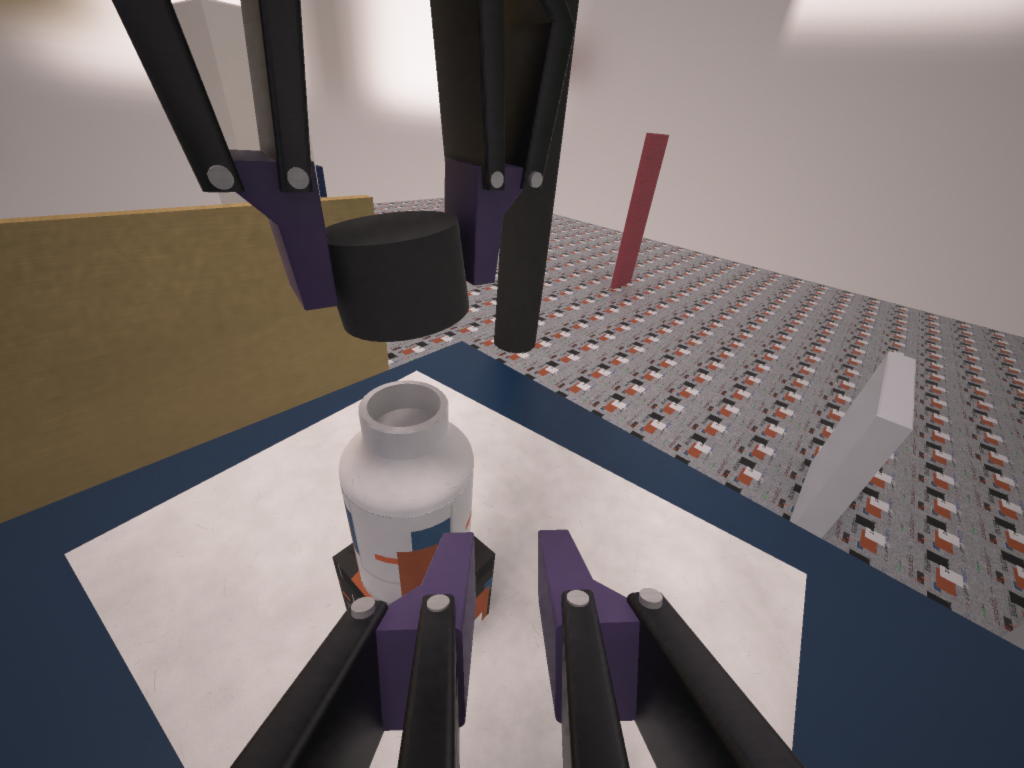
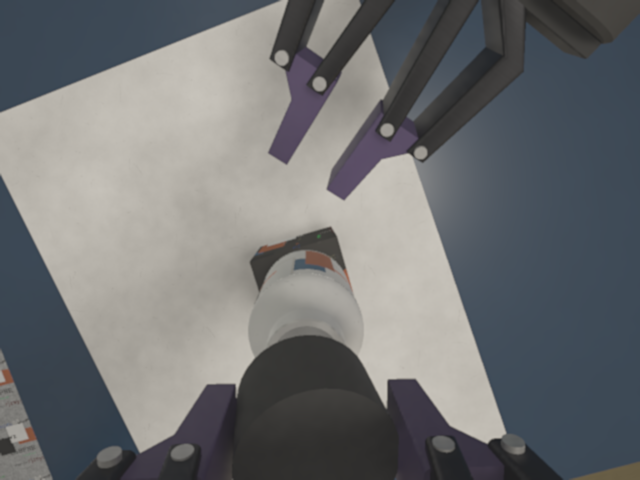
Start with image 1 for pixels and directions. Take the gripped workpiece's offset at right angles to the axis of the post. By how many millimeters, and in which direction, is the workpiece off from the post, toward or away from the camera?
8.1 mm toward the camera
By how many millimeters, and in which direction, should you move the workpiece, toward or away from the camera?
8.1 mm away from the camera
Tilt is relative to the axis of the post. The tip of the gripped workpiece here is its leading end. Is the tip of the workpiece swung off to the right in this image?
Yes.
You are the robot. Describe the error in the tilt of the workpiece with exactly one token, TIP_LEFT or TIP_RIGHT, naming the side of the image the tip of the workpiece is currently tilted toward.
TIP_RIGHT
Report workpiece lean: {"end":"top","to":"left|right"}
{"end":"top","to":"left"}
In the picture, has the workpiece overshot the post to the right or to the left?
It has overshot to the right.
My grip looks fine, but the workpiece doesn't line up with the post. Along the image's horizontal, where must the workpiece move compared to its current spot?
To the left of it.
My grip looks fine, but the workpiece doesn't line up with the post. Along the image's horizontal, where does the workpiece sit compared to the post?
To the right of it.
